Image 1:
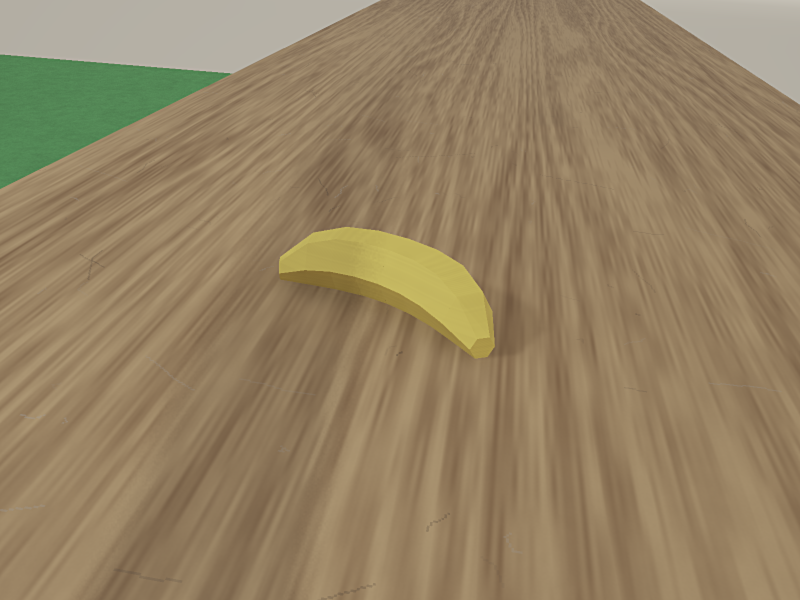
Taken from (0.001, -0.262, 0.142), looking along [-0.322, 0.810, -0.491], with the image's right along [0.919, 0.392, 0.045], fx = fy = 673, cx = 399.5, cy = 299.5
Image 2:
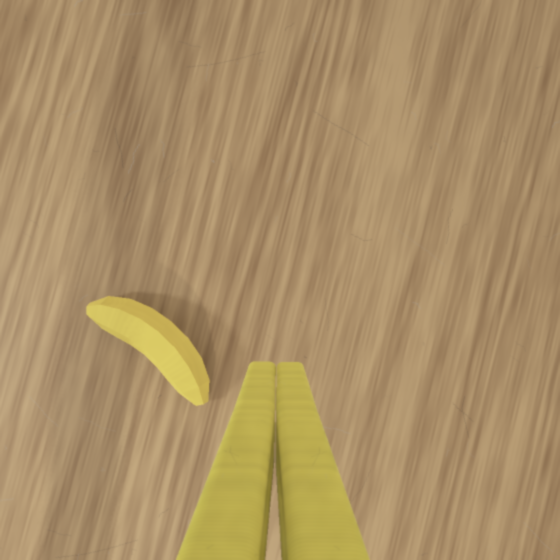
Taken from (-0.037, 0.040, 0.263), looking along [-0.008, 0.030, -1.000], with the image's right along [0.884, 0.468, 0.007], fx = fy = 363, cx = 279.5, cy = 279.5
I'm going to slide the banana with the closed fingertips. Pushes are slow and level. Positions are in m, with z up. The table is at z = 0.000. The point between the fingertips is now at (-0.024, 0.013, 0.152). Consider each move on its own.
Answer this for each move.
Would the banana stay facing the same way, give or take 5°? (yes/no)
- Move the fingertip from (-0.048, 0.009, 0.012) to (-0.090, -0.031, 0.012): no
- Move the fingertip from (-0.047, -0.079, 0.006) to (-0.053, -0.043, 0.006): no
